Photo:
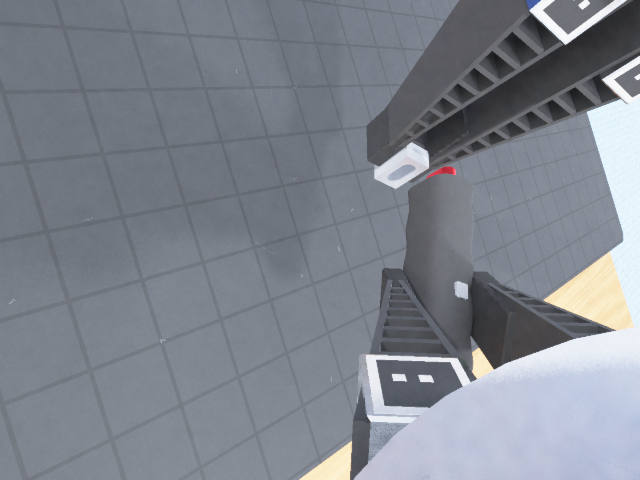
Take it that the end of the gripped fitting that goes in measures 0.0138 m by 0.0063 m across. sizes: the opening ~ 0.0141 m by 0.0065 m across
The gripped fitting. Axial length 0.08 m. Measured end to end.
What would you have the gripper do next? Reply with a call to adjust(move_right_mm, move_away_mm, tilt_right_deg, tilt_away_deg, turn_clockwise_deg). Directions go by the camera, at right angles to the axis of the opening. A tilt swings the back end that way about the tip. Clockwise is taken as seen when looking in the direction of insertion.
adjust(-15.8, 6.4, 5, -4, 5)
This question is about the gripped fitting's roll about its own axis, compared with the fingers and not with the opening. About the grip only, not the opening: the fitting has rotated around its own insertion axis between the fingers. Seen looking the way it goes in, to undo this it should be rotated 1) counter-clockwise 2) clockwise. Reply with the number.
1
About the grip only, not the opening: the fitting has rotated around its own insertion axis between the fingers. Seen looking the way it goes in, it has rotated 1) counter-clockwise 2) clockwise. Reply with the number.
2
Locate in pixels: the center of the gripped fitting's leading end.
(440, 174)
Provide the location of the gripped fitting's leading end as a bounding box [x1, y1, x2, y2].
[426, 166, 455, 181]
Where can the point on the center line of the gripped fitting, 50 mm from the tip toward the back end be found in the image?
(436, 296)
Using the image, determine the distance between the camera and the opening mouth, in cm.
18.7 cm
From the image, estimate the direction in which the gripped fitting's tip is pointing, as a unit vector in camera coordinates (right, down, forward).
[0.13, -0.92, 0.36]
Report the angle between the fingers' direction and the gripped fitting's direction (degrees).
55°
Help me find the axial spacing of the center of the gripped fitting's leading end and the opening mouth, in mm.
6.6 mm
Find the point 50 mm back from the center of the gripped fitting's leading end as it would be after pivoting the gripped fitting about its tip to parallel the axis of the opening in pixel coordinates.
(450, 293)
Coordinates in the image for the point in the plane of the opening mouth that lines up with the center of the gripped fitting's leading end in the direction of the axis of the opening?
(439, 160)
